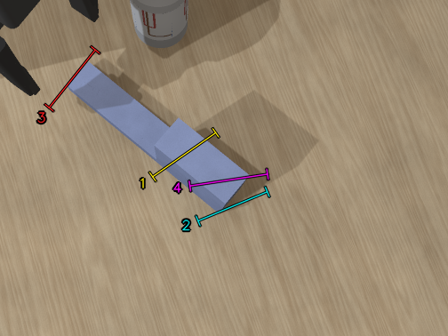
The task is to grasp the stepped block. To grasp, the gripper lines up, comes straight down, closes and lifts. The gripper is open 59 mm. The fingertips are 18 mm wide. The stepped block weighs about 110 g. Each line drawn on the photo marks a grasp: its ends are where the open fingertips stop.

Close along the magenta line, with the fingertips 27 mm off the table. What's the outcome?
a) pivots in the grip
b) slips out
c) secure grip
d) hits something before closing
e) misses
d
